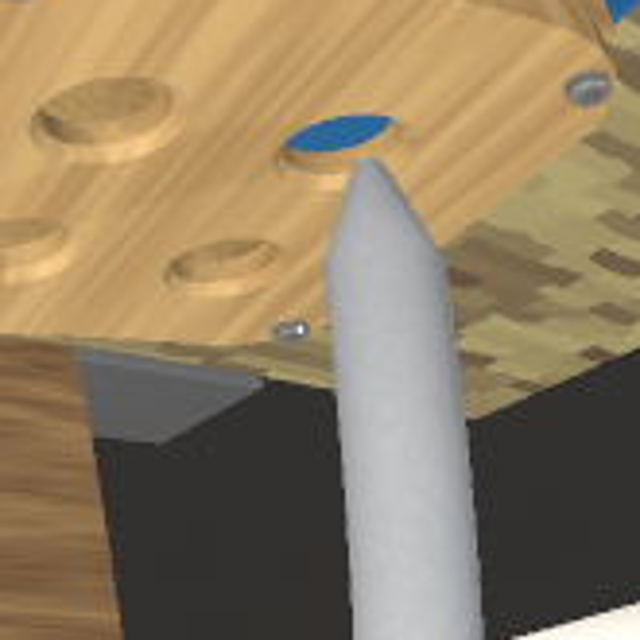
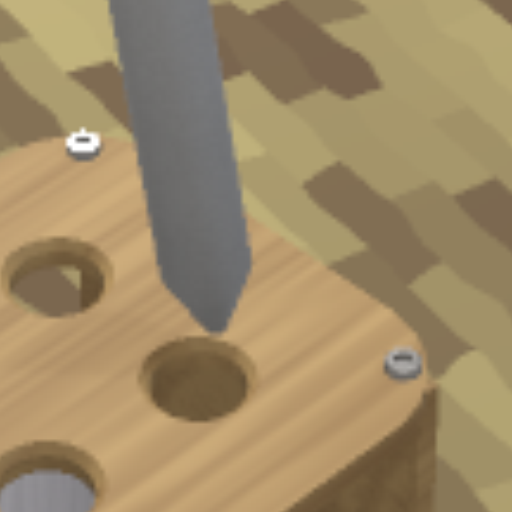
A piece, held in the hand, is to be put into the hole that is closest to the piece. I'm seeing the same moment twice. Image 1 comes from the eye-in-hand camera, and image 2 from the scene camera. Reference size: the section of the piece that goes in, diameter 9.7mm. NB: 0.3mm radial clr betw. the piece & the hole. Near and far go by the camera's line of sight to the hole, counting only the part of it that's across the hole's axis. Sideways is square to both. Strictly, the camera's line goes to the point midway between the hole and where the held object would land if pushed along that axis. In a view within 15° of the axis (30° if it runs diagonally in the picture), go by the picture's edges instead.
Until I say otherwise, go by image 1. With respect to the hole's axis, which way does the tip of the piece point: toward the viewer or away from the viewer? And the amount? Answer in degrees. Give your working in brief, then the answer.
If it were straight, the piece would be seen about 62° from end-on
It's seen about 64° from end-on
Its tail end leans 64 - 62 = 2° away from the viewer, so its tip points toward the viewer
So: Toward, 2 degrees
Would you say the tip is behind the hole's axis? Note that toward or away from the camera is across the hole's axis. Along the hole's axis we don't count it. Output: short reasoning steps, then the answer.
Image 1: tip at (368, 164), hole at (345, 154)
Image 2: tip at (216, 326), hole at (198, 378)
Let g be the gap along the axis, d the offset away from image 1's camera, and s the offset to the right in image 1
s ≈ 1.6 mm
In image 1 it looks 1.2 mm out along the axis: 0.88 g + 0.48 d = 1.2
In image 2 it looks 5.4 mm out along the axis: 0.71 g - 0.7 d - 0.07 s = 5.4
Solving: g = 3.6 mm, d = -4.2 mm
So: No
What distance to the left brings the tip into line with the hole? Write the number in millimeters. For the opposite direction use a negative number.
1.6
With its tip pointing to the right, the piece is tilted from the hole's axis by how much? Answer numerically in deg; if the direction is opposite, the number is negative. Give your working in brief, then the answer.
Tip at (368, 164)
30 mm back along its center line: (412, 534)
If it were straight, that would be at (458, 527)
The difference has a component of 46.6 px to the left
At about 13.18 px/mm, that's 46.6 / 13.18 = 3.5 mm
Its tail end leans asin(3.5 / 30) = 7° that way, so its tip points to the right
So: 7
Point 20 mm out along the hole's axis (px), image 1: (404, 375)
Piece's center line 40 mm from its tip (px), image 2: (164, 35)
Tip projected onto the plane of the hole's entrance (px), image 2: (216, 351)
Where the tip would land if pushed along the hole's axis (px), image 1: (356, 126)
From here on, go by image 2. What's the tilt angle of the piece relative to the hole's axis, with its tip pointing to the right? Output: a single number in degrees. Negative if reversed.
7
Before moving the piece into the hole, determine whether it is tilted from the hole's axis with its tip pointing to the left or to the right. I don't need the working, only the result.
Right
